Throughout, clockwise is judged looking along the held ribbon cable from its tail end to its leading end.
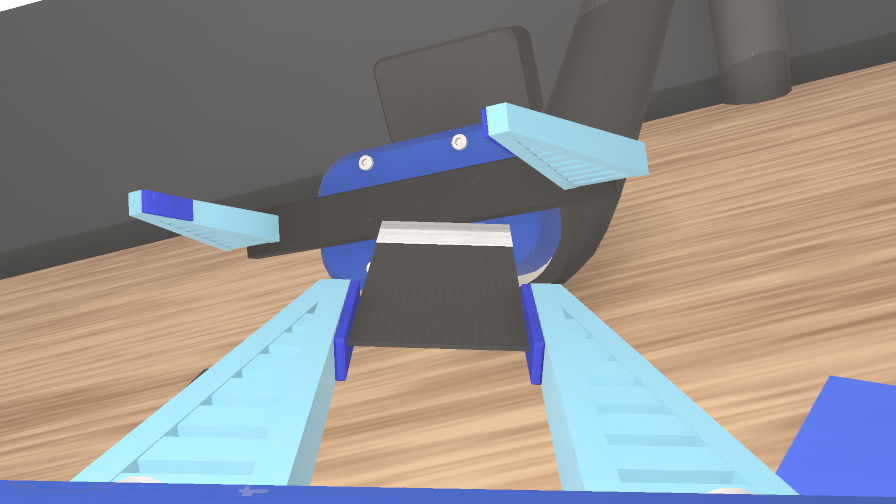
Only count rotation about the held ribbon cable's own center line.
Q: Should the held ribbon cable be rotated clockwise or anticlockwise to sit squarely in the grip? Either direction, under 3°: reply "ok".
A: ok
